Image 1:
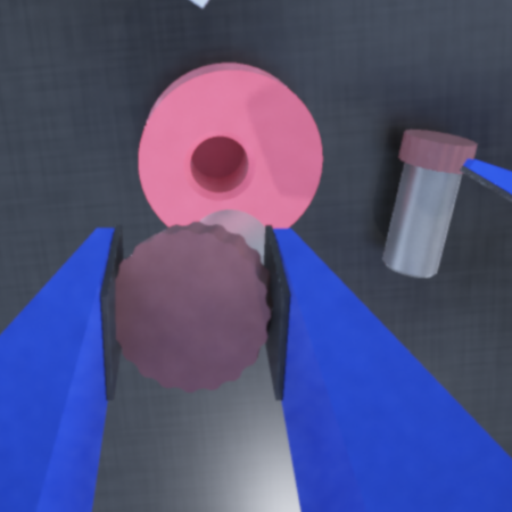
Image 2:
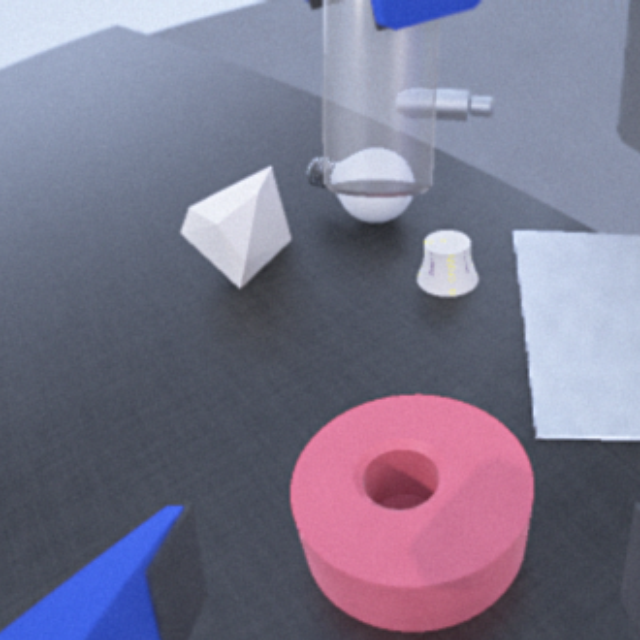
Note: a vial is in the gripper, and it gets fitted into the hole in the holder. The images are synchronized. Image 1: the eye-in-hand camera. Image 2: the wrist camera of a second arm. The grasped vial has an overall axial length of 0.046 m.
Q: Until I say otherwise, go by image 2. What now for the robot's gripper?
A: Swing the vial's tail end 5° left and 15° closer to the camera, pivoting on its tip. Shift the vial 1.4 mm closer to the camera. Then push it straight in.
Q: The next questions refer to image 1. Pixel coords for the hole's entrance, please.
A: x=219, y=166
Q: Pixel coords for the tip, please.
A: x=230, y=252
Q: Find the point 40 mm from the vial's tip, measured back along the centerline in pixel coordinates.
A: x=194, y=301
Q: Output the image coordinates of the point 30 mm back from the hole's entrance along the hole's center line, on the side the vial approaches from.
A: x=224, y=194
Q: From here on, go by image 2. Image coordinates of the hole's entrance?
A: x=400, y=473
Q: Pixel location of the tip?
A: x=377, y=187
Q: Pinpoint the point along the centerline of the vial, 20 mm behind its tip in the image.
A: x=380, y=69
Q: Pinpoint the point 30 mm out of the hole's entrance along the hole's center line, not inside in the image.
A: x=392, y=379
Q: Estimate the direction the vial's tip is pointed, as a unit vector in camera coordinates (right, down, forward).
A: [-0.03, 0.82, 0.57]
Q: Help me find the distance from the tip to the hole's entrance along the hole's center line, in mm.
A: 72.8 mm
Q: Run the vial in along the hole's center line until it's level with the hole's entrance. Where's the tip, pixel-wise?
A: x=401, y=468
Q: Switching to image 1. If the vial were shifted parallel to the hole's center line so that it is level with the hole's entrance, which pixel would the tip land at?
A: x=216, y=163
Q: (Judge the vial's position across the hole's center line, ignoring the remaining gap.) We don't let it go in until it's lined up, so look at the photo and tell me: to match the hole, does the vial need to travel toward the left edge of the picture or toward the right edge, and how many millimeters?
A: Toward the right edge, 1.2 mm
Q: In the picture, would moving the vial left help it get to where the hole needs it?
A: No
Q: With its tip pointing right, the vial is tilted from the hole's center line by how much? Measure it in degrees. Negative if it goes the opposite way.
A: 11
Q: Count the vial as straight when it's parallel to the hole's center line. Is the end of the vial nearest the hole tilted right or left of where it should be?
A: right
